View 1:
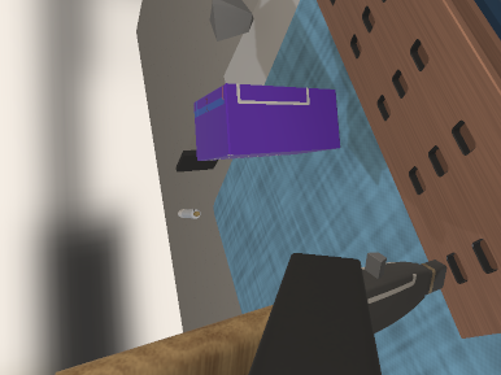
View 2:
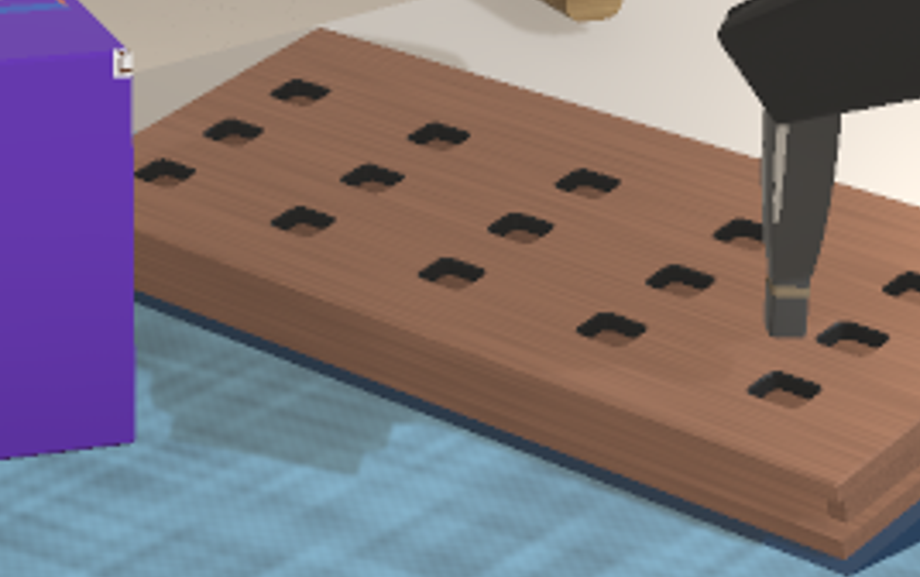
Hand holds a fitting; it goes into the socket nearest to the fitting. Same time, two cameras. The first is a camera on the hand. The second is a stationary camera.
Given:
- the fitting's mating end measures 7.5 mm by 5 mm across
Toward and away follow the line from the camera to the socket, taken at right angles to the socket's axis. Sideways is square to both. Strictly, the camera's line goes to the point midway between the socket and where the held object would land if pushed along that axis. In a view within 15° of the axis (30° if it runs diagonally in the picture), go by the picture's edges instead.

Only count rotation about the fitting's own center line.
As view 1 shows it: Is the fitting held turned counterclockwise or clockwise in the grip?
counterclockwise
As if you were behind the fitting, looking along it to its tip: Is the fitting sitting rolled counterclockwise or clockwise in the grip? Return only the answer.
counterclockwise
